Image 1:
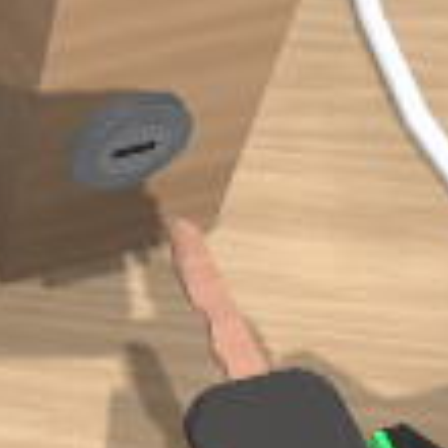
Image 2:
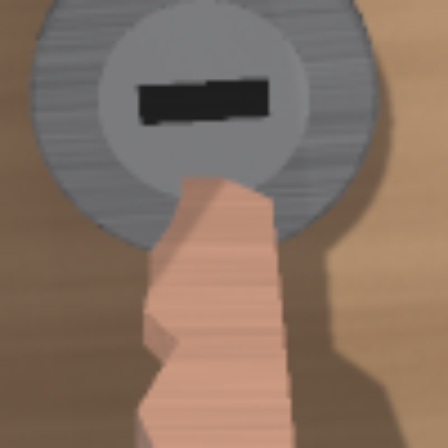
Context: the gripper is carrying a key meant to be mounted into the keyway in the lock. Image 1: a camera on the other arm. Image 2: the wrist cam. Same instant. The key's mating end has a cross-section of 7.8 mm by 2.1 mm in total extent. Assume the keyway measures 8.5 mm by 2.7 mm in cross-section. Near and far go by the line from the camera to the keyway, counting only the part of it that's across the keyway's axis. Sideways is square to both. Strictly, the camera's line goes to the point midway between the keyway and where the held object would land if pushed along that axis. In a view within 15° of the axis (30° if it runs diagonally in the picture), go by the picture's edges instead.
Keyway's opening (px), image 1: x=134, y=150
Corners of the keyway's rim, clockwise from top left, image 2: x=137, y=85, x=267, y=77, x=270, y=116, x=140, y=125
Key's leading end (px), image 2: x=202, y=193
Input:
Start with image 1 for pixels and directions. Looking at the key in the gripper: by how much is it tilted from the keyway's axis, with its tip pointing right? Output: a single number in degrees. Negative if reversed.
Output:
+1.1
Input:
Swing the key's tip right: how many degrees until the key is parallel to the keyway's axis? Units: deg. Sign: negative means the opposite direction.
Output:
-1.1
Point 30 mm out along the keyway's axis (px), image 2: x=207, y=292
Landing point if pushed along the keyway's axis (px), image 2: x=200, y=101
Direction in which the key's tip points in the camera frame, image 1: [-0.30, -0.84, 0.45]
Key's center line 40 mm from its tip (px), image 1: x=262, y=415
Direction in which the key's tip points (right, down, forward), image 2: [0.00, -0.25, 0.97]
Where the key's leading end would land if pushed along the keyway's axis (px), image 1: x=132, y=150
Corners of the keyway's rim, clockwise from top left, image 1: x=113, y=150, x=157, y=140, x=154, y=149, x=110, y=159
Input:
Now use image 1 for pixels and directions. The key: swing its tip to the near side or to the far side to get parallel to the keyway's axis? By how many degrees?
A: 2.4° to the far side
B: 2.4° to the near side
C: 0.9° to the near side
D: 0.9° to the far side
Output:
A
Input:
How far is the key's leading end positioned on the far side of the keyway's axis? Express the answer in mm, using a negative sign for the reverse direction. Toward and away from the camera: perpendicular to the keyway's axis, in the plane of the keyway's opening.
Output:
-0.1
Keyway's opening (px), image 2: x=203, y=101
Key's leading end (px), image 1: x=168, y=219
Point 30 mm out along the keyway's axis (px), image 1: x=201, y=282
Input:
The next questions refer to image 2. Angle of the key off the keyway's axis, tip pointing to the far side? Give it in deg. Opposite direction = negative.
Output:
-2.6
